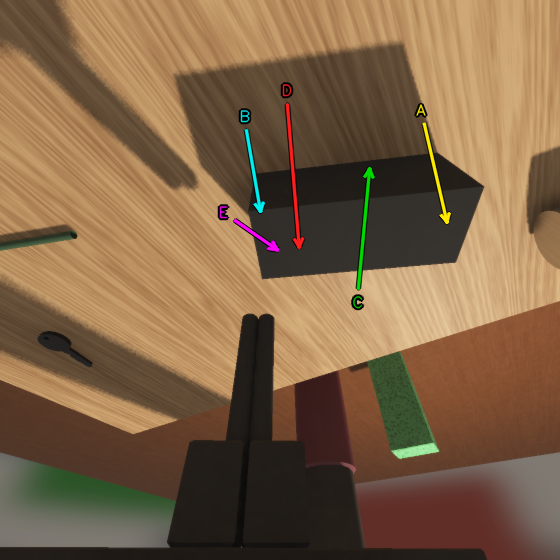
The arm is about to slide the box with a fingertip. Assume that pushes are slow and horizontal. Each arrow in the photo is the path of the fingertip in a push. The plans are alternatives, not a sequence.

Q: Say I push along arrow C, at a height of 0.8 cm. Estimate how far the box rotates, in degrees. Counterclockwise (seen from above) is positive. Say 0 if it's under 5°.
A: 38

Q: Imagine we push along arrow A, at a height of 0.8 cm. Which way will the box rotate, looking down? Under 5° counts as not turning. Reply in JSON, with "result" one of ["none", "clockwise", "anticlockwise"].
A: {"result": "clockwise"}

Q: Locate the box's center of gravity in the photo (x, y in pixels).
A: (350, 215)
